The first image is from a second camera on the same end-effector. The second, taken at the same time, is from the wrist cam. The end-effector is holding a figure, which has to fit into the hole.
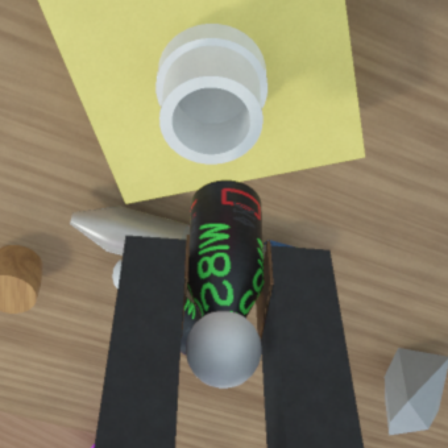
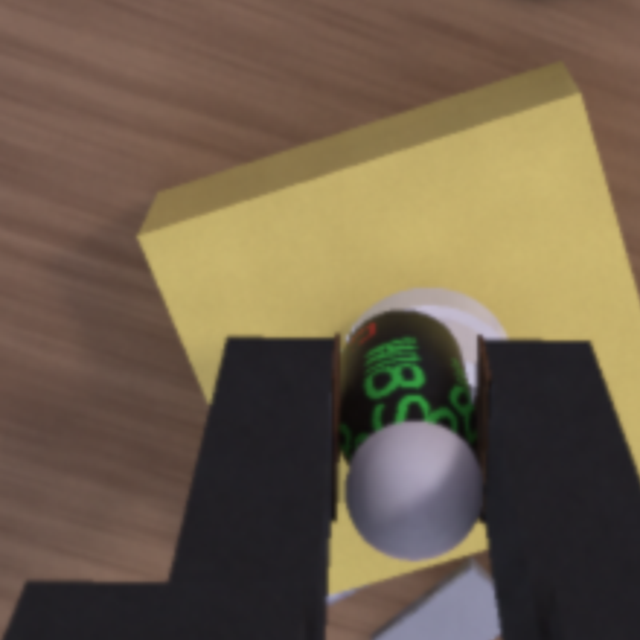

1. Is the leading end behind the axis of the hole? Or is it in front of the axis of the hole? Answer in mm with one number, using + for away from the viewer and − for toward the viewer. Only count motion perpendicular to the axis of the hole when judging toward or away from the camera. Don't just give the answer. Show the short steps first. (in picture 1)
Picture 1: leading end at [226, 204], hole at [211, 122]
Picture 2: leading end at [401, 367], hole at [432, 430]
Let g be the gap along the axis, d the offset away from picture 1's camera, and s the offset to the right in picture 1
s ≈ 3.9 mm
In picture 1 it looks 21.0 mm out along the axis: 0.54 g + 0.84 d - 0.02 s = 21.0
In picture 2 it looks -9.6 mm out along the axis: 0.45 g - 0.89 d - 0.01 s = -9.6
Solving: g = 12.5 mm, d = 17.1 mm
So: 17.1

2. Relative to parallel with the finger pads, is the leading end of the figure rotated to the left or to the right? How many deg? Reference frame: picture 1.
1 deg right

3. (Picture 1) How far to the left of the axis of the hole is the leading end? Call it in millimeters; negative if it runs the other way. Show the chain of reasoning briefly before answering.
Leading end at [226, 204], hole at [211, 122]
Gap along the axis ≈ 12.4 mm
Pushed straight in, it lands at [225, 175]
Its miss has a component of 14.7 px to the right
Scale that way ≈ 3.79 px/mm
Offset = 14.7 / 3.79 = 3.9 mm
So: -3.9

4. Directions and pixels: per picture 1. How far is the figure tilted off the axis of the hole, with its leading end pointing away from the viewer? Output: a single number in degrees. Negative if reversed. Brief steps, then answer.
Leading end at [226, 204]
50 mm back along its center line: [223, 371]
If it were straight, that would be at [227, 359]
The difference has a component of 13.3 px away from the viewer
At about 2.97 px/mm, that's 13.3 / 2.97 = 4.5 mm
Its tail end leans asin(4.5 / 50) = 5° that way, so its leading end points toward the viewer
So: -5
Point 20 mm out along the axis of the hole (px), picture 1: [210, 169]
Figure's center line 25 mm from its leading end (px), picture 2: [408, 429]
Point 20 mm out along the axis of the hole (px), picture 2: [437, 492]
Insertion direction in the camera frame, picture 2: [-0.02, -0.38, 0.92]
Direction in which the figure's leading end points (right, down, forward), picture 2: [-0.04, -0.29, 0.96]
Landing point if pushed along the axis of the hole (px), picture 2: [400, 334]
